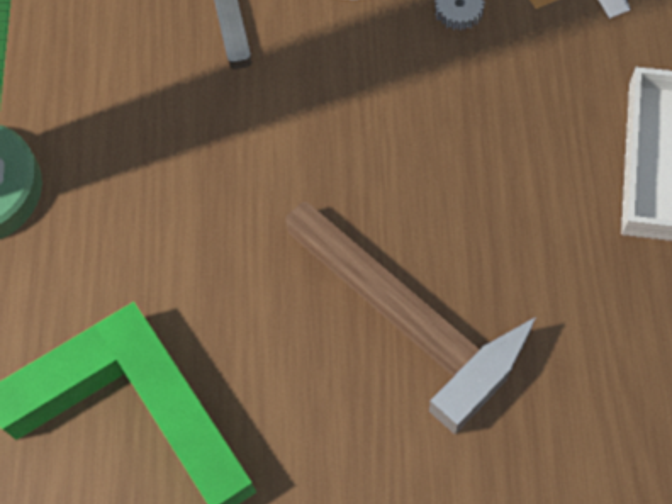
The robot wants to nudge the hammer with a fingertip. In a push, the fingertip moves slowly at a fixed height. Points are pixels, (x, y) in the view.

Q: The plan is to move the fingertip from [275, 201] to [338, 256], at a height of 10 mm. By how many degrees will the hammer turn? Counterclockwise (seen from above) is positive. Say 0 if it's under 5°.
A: 0
